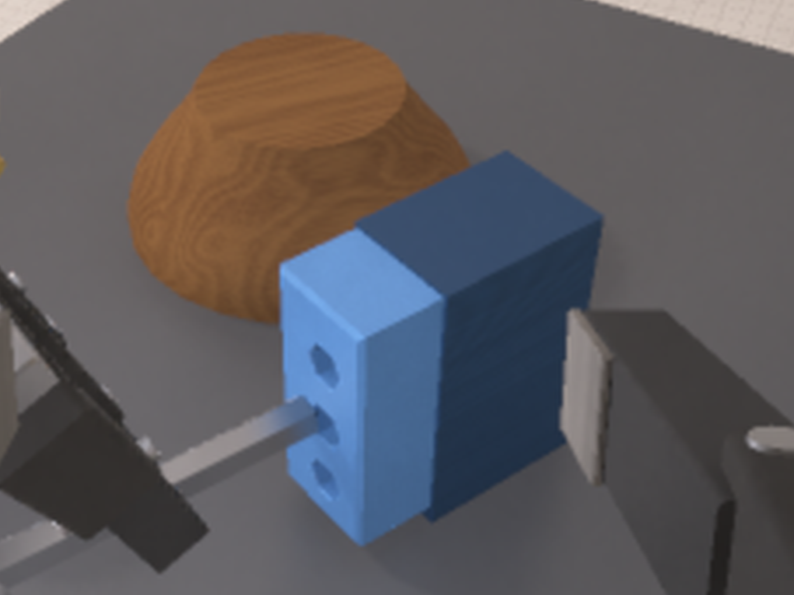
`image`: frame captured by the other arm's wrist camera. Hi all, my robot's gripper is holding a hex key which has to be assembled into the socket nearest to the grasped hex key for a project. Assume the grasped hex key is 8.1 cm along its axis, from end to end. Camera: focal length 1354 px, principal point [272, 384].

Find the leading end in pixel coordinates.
[308, 413]

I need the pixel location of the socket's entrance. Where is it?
[324, 426]

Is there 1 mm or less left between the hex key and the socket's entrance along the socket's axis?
yes

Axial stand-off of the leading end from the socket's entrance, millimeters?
0.3 mm

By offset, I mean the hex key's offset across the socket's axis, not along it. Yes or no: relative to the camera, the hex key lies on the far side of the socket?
Yes

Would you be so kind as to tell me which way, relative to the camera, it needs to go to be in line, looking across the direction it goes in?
Toward the camera

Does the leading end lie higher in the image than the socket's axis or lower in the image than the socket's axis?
higher

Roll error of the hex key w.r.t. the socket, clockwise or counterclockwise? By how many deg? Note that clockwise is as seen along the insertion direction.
Unclear from this view: probably between 37.0° clockwise and 1.0° clockwise. I'd look again from closer, or from another side.
